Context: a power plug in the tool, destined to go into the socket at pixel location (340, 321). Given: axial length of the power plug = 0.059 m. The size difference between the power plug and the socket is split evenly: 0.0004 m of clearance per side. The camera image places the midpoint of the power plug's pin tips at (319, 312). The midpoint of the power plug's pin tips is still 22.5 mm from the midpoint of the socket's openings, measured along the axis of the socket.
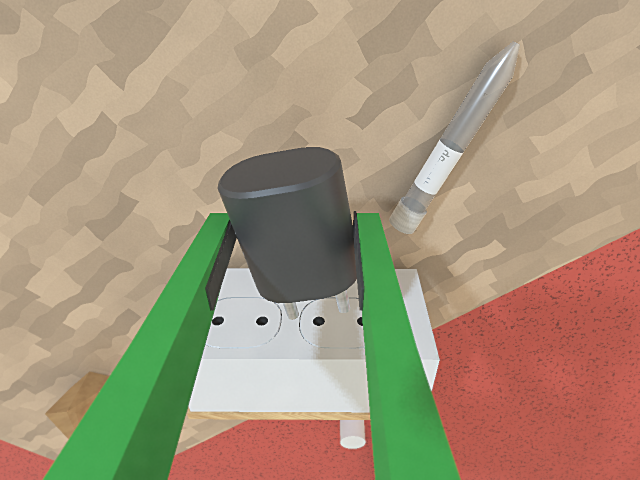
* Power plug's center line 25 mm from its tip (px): (304, 261)
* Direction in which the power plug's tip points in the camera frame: [0.18, 0.80, 0.57]
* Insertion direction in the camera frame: [0.00, 0.81, 0.59]
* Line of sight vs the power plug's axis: 44°
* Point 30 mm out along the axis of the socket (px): (342, 268)
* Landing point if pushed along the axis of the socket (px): (319, 351)
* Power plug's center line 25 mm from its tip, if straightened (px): (317, 260)

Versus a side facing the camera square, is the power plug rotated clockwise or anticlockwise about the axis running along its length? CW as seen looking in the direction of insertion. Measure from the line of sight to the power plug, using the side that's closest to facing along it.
Clockwise

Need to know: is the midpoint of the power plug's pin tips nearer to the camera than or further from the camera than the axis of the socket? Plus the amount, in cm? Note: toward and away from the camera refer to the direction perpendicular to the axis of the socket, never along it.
1.6 cm nearer

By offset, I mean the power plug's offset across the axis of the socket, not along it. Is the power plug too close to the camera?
Yes.

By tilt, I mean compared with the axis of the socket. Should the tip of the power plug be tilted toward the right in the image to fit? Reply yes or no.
no
